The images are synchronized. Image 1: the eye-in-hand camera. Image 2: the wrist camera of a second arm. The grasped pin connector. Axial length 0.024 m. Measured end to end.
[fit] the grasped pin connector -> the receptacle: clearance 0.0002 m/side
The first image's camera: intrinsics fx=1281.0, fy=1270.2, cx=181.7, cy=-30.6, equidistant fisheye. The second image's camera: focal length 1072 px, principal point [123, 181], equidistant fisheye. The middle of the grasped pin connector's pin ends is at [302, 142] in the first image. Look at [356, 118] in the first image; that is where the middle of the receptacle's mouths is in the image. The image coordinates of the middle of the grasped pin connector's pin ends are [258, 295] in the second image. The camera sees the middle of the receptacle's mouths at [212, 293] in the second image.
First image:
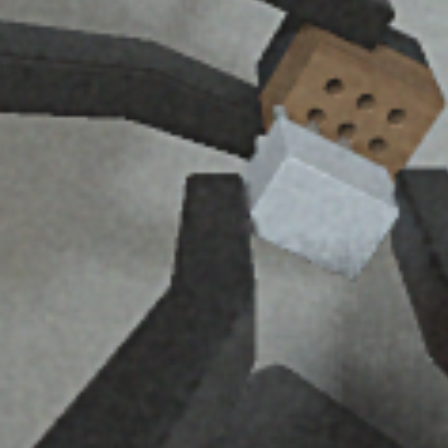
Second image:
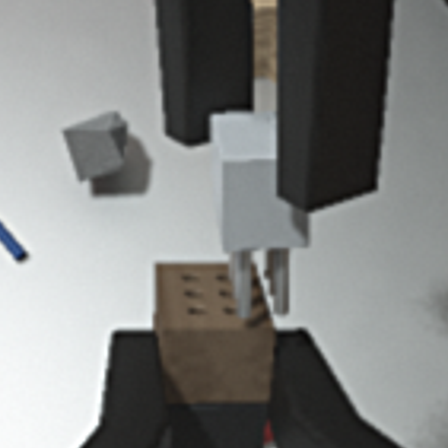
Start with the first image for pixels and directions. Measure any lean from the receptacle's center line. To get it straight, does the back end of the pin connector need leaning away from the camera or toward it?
Away from the camera
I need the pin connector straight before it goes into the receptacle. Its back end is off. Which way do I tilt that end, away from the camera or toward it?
Away from the camera.
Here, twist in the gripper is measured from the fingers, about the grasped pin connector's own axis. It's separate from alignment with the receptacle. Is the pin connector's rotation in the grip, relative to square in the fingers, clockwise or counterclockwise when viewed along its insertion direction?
Clockwise
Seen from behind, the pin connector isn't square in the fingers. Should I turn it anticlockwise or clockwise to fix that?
anticlockwise
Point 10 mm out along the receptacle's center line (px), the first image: [366, 151]
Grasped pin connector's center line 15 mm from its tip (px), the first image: [314, 189]
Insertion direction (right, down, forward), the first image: [0.00, -0.33, 0.94]
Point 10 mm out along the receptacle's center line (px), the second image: [215, 230]
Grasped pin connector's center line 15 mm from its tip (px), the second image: [258, 197]
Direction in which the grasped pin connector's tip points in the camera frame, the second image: [0.05, 0.92, 0.40]
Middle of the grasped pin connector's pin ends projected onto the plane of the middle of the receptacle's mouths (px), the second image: [256, 311]
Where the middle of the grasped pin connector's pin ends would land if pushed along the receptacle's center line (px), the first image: [300, 134]
